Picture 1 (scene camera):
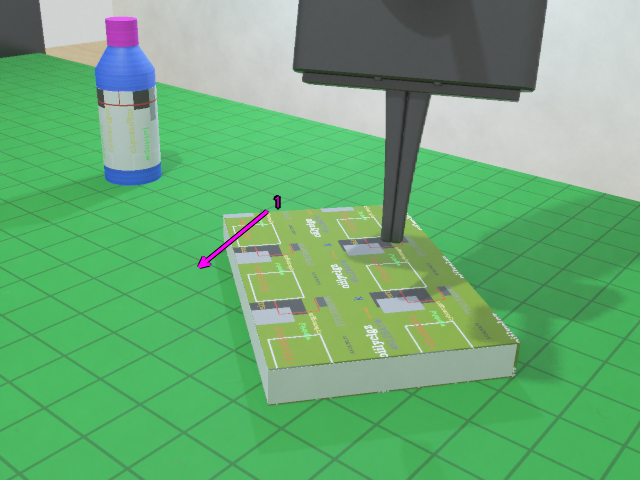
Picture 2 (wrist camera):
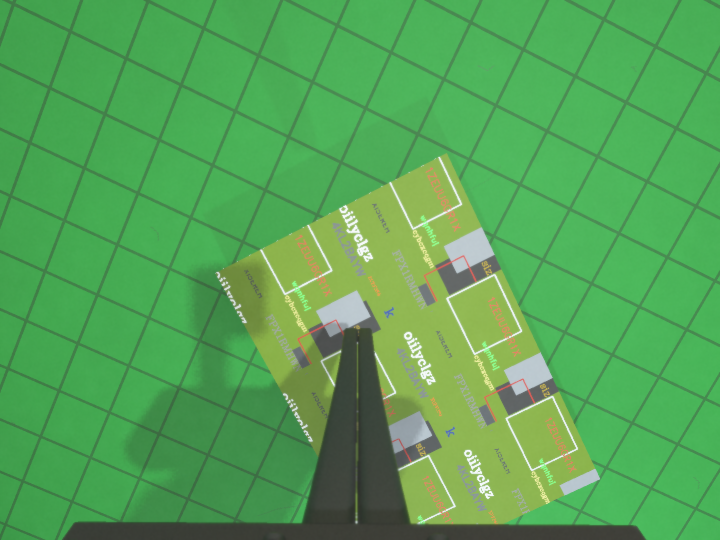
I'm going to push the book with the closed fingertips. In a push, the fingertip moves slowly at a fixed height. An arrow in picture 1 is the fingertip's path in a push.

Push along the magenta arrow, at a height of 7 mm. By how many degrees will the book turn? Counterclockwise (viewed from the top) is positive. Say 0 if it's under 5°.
24
